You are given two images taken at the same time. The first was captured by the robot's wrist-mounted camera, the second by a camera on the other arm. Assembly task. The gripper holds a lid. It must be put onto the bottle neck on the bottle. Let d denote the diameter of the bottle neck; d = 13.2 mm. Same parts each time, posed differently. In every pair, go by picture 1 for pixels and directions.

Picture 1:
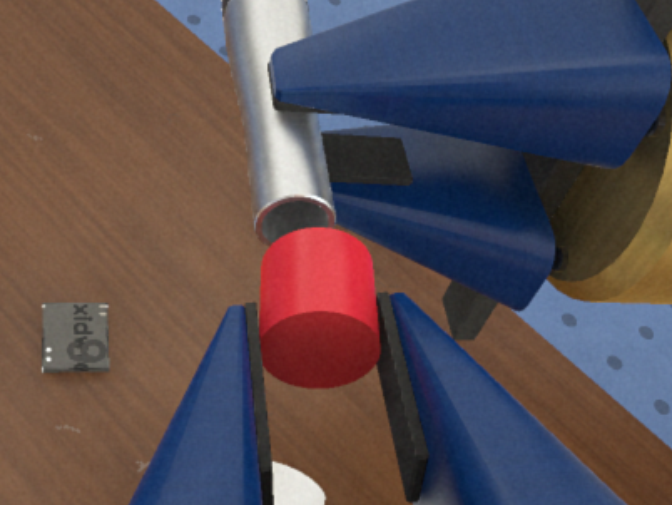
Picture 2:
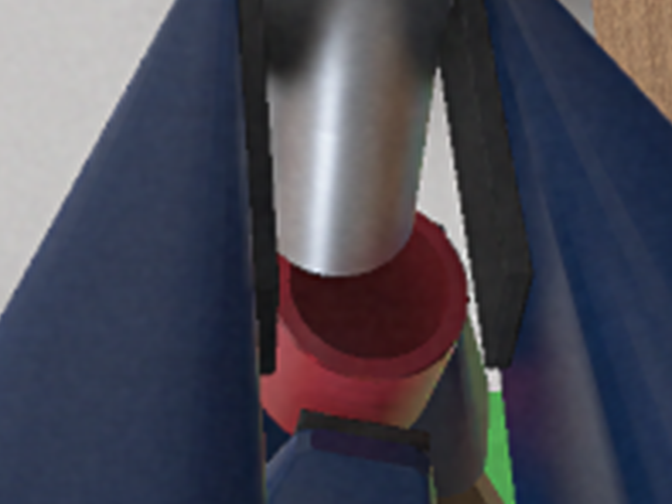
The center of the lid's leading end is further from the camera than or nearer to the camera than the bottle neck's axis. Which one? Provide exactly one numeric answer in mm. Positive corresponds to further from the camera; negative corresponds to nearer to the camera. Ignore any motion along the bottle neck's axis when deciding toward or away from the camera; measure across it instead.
4

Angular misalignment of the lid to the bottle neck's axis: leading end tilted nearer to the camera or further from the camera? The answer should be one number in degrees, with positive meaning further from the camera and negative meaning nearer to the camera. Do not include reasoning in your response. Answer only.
6.6

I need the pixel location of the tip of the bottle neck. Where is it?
(294, 224)

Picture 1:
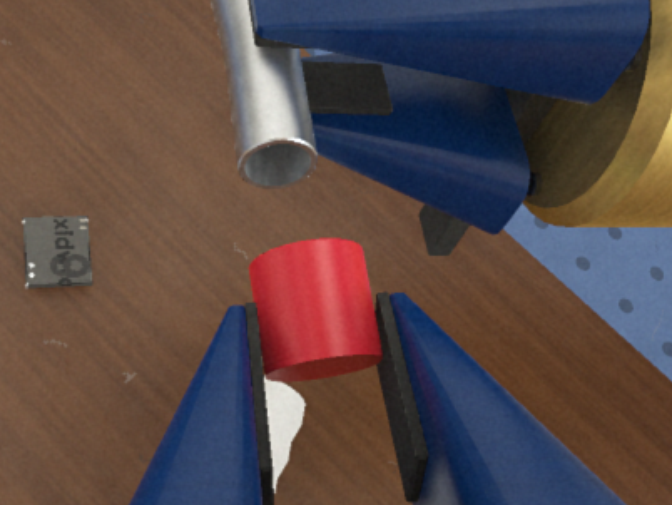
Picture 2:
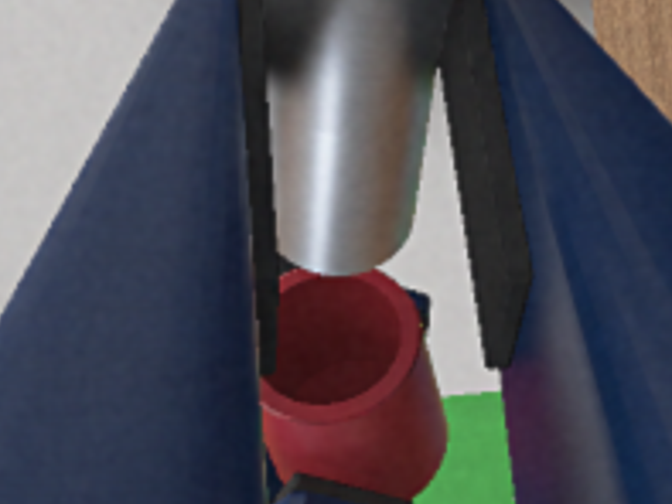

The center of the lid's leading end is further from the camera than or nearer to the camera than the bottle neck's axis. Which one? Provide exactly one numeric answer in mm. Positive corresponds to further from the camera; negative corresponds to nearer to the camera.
0

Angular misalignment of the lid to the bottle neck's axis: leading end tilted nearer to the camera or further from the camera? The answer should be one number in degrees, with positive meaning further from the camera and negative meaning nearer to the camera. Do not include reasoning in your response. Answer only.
-13.8

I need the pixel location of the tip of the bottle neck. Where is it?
(278, 165)

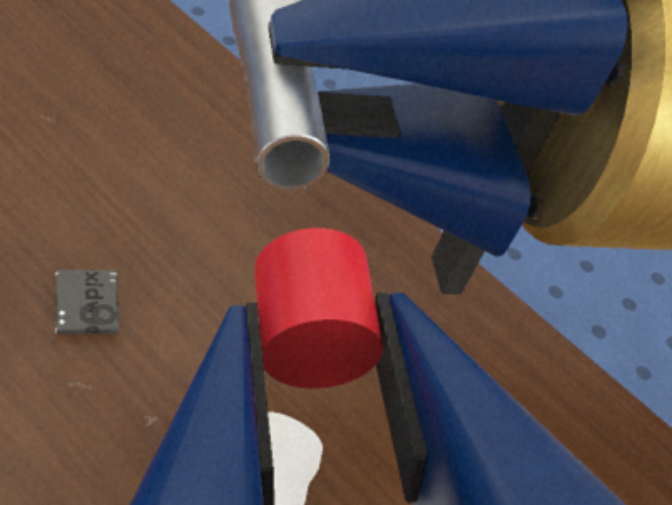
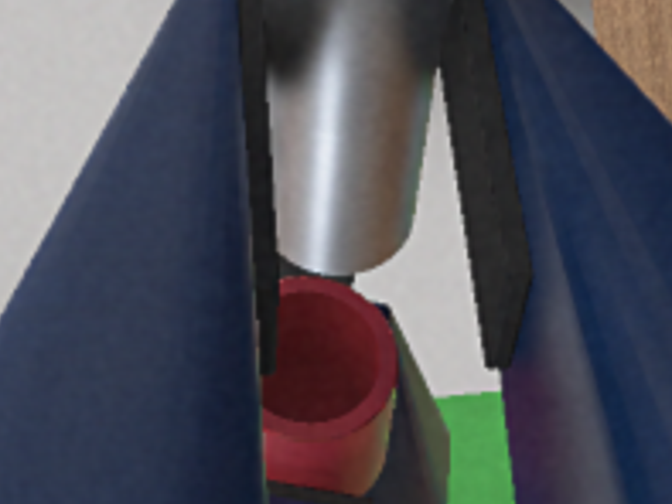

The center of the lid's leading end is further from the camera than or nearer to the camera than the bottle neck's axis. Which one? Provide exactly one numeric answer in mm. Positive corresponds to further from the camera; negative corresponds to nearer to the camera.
-2

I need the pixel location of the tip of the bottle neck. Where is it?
(292, 164)
